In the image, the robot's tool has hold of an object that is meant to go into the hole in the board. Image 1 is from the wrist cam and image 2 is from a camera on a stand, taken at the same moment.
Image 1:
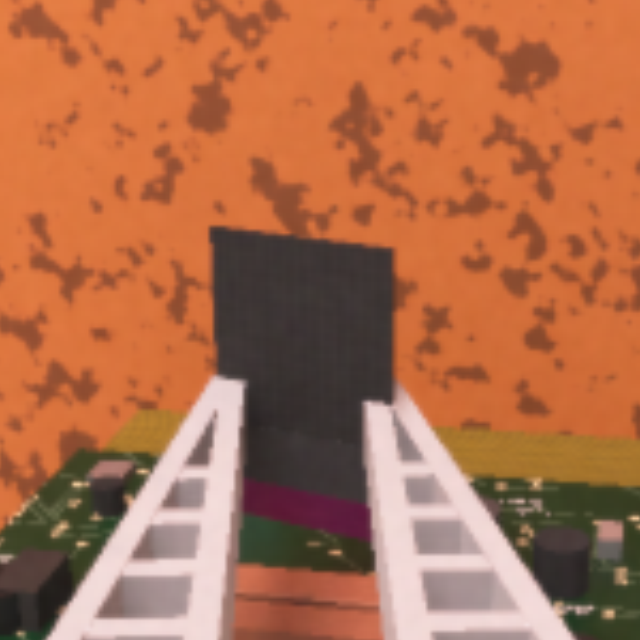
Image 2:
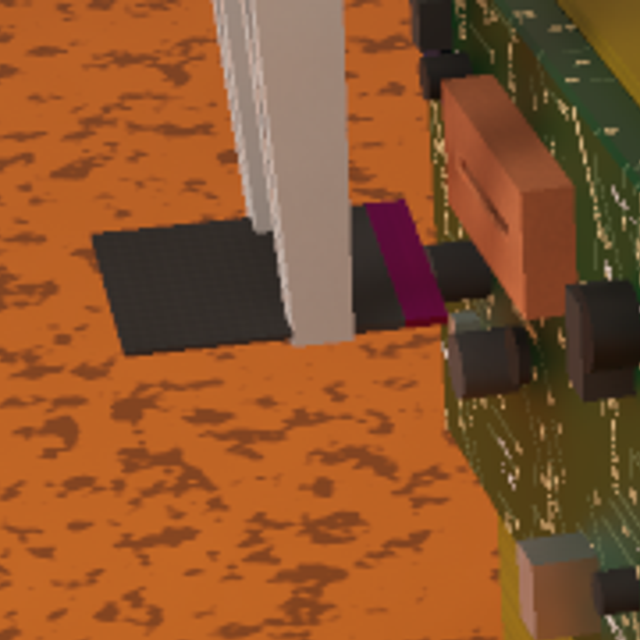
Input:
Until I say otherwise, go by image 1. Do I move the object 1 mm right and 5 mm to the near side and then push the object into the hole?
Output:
Not yet. Roll the object 12.7° counterclockwise, as seen from its tail end. Then make that move, and guide it straight in.
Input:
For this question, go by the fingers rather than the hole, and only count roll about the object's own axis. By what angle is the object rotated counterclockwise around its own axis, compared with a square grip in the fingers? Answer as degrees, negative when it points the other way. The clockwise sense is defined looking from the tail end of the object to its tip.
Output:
-27.2
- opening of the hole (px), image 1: (320,602)
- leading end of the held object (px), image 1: (304,524)
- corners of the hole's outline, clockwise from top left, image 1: (228,590), (418,607), (416,614), (224,597)
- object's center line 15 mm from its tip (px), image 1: (302,386)
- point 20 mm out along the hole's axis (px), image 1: (313,415)
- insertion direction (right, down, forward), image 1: [0.04, 0.93, 0.36]
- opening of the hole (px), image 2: (482,197)
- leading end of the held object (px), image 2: (426,260)
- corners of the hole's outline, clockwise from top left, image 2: (457,154), (507,228), (508,242), (458,168)
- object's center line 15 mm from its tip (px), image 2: (267,277)
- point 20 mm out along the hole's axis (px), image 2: (272,224)
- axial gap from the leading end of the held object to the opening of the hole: 6 mm
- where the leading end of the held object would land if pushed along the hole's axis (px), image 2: (491,252)
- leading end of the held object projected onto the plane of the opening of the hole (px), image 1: (307,578)
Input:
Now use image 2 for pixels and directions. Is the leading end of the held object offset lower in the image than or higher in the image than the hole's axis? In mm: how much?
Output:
5 mm lower
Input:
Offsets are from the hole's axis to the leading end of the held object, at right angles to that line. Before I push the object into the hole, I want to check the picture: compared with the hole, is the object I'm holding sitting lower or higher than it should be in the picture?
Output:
lower
